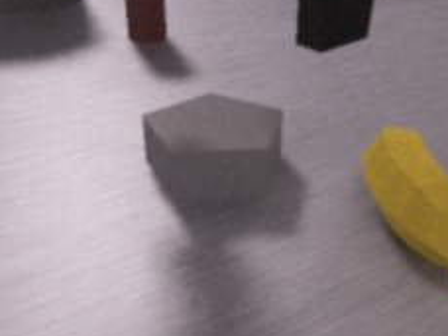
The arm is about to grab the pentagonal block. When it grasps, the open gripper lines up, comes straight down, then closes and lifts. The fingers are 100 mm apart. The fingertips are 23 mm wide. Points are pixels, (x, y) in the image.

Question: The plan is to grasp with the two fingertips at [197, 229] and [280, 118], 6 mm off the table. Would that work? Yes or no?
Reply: Yes
